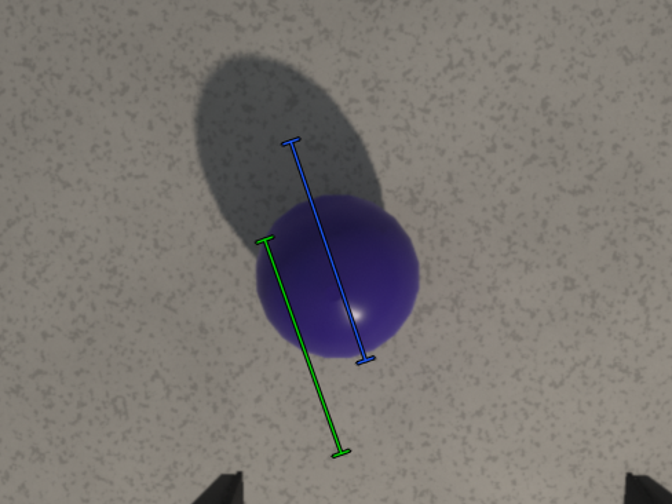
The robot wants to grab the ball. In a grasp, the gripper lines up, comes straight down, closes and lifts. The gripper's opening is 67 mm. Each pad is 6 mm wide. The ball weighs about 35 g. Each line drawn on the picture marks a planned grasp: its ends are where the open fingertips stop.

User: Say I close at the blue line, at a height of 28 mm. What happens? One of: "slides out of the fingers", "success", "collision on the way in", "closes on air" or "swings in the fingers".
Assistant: success
